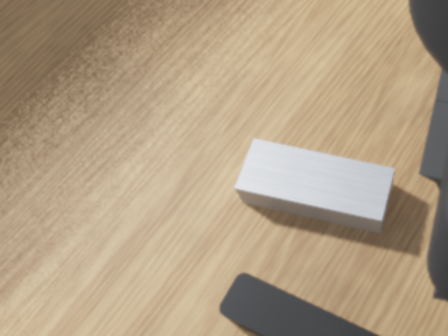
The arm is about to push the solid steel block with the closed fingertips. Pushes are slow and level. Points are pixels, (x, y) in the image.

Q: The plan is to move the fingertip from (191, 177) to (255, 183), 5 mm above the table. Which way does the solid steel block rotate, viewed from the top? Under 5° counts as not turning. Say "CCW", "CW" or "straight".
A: straight
